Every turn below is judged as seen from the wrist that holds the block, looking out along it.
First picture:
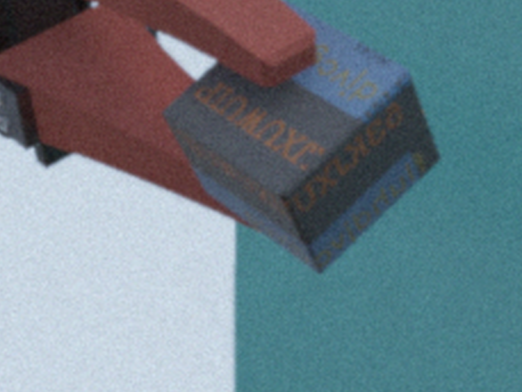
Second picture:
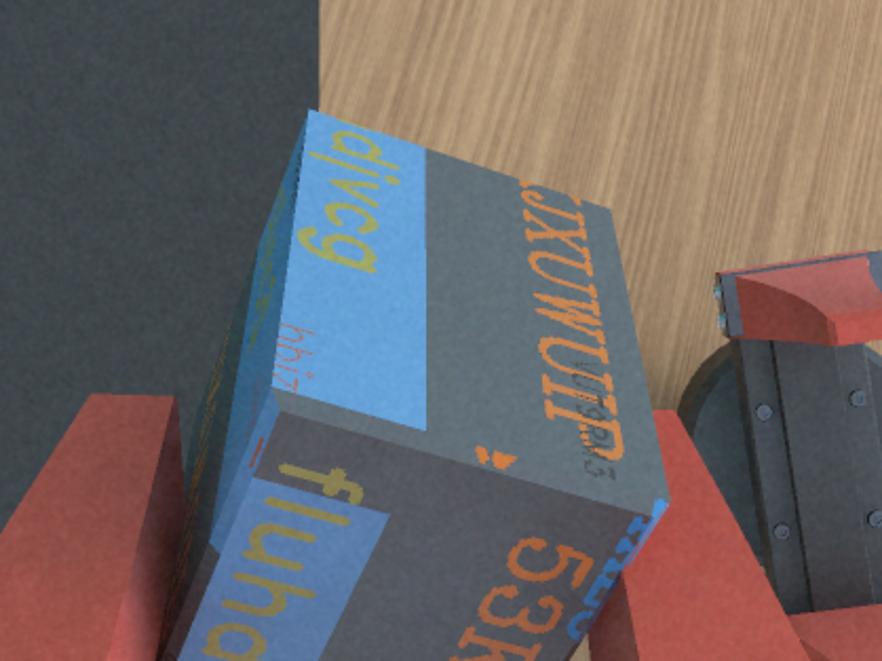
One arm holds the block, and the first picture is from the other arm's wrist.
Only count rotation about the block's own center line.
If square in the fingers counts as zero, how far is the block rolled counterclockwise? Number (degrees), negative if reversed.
-18
